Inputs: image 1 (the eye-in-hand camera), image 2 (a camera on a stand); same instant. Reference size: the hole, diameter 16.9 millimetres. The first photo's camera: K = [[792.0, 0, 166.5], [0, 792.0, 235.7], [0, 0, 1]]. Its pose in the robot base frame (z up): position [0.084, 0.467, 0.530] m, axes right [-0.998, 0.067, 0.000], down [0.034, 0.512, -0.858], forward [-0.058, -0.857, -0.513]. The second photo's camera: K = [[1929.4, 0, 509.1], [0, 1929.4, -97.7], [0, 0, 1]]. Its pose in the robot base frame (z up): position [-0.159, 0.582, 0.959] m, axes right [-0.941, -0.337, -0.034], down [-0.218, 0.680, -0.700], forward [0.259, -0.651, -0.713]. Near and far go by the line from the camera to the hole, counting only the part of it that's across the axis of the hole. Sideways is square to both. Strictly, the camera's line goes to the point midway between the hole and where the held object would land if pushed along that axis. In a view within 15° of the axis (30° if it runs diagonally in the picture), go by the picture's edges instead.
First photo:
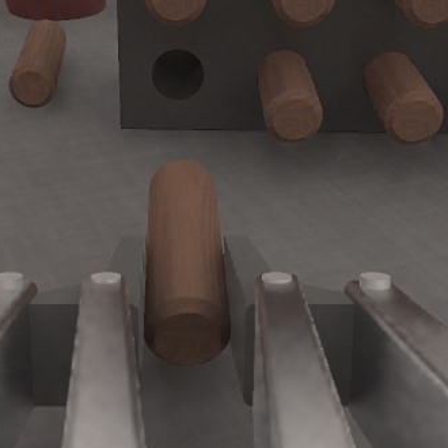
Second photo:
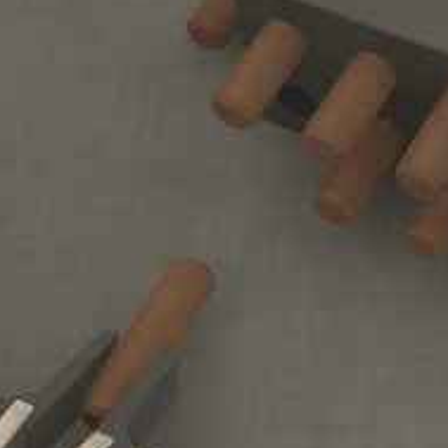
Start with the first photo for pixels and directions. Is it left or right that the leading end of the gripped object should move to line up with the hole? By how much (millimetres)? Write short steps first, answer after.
Leading end at (182, 186), hole at (177, 74)
Gap along the axis ≈ 70.1 mm
Pushed straight in, it lands at (186, 86)
Its miss has a component of 9.6 px right
Scale that way ≈ 3.12 px/mm
Offset = 9.6 / 3.12 = 3.1 mm
=> 3.1 mm left
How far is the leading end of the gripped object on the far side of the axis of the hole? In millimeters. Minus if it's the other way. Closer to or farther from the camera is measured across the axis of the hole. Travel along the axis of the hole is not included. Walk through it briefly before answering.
The first photo: leading end at (182, 186), hole at (177, 74)
The second photo: leading end at (196, 269), hole at (297, 101)
Let g be the gap along the axis, d the offset away from the first photo's camera, and s the offset to the right in the first photo
s ≈ 3.1 mm
In the first photo it looks 26.7 mm out along the axis: 0.33 g + 0.94 d - 0.02 s = 26.7
In the second photo it looks 61.8 mm out along the axis: 0.87 g + 0.46 d - 0.2 s = 61.8
Solving: g = 69.6 mm, d = 4.0 mm
=> 4.0
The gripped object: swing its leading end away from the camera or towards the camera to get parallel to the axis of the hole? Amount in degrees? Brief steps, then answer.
Leading end at (182, 186)
50 mm back along its center line: (186, 309)
If it were straight, that would be at (176, 306)
The difference has a component of 2.9 px away from the camera
At about 4.23 px/mm, that's 2.9 / 4.23 = 0.7 mm
Its back end leans asin(0.7 / 50) = 1° that way, so its leading end points towards the camera
=> 1° away
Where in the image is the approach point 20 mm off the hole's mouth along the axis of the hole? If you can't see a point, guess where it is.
(176, 97)
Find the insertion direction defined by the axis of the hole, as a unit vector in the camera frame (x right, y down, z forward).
[0.04, -0.51, 0.86]
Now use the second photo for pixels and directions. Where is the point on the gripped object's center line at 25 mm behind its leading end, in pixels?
(156, 332)
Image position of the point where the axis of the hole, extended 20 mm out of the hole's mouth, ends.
(267, 144)
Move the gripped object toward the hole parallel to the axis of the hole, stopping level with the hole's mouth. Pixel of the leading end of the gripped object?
(305, 111)
